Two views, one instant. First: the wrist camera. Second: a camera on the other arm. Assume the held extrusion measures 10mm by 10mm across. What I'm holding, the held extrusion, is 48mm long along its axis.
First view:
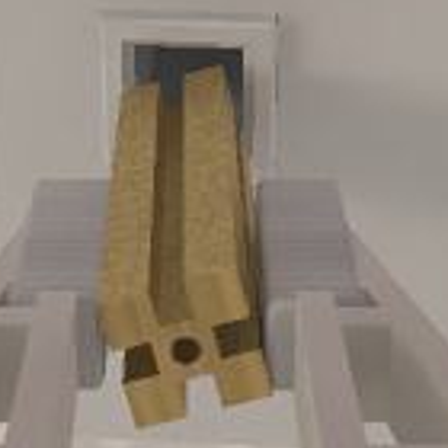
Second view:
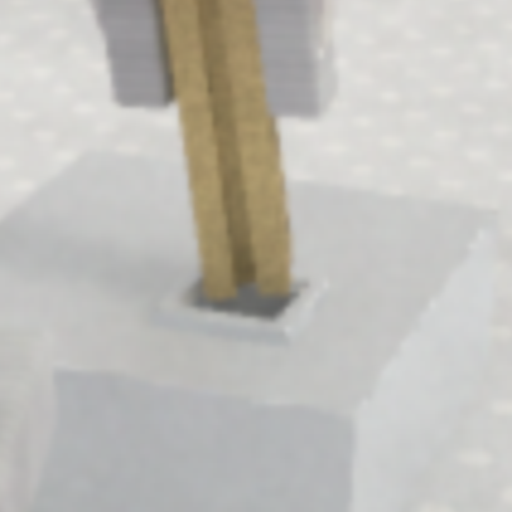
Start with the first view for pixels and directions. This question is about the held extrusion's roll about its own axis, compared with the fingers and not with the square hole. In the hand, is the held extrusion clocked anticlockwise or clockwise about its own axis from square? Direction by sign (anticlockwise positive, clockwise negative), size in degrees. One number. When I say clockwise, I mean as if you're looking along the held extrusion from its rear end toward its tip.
16
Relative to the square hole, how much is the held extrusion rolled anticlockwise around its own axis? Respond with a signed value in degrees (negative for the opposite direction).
16
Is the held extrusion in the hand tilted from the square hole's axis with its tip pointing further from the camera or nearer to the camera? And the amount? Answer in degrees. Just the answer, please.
Further, 12°
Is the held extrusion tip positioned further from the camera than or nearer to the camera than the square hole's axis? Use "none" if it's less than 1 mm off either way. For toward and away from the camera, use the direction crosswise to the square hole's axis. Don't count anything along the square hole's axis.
Further
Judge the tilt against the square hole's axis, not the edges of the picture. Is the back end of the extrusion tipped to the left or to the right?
right
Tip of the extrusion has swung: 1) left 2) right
1
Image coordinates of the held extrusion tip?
(185, 126)
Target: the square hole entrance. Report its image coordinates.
(188, 99)
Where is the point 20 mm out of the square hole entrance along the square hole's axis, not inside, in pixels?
(169, 214)
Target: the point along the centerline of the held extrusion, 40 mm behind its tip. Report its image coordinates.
(185, 301)
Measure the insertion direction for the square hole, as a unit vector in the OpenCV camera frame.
[0.08, -0.50, 0.86]
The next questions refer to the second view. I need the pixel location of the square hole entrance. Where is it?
(243, 293)
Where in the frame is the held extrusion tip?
(249, 273)
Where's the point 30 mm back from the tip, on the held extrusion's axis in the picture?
(219, 47)
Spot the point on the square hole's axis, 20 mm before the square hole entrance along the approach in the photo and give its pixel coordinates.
(248, 132)
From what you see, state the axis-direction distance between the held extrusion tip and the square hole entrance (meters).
0.0017 m
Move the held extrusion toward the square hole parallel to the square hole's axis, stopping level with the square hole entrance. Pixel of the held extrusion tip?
(249, 287)
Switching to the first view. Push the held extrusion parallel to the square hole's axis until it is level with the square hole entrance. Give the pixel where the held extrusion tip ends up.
(187, 117)
